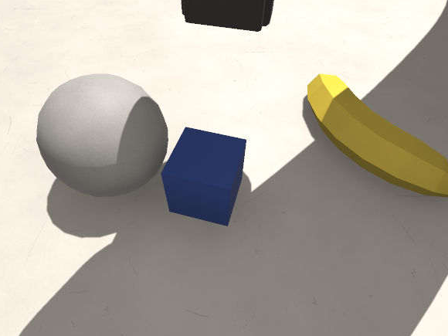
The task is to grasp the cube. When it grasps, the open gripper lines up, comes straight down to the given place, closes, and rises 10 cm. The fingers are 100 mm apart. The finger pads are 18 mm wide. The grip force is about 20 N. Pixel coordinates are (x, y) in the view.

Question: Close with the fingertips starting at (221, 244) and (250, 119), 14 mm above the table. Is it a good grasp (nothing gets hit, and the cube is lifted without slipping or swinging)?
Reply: Yes.
